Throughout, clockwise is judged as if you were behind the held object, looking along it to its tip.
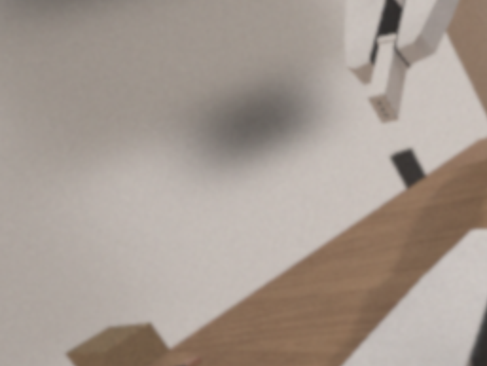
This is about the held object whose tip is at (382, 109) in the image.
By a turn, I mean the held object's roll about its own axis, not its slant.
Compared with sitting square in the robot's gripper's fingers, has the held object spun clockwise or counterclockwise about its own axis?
Counterclockwise
